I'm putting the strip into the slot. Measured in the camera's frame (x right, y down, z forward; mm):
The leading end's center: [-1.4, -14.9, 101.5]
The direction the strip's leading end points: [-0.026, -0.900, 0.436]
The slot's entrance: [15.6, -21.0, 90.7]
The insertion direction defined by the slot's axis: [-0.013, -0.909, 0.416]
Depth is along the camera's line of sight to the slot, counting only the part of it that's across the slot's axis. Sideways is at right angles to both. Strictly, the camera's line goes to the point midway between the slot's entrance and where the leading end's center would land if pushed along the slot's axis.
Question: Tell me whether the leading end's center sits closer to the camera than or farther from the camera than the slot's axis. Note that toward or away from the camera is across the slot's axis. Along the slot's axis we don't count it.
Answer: Farther

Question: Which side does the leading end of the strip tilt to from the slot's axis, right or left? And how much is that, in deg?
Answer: 1° left

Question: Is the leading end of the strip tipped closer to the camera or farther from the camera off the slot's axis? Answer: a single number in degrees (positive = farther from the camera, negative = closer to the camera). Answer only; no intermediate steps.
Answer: 1

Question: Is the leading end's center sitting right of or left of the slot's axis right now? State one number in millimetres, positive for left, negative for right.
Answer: 18
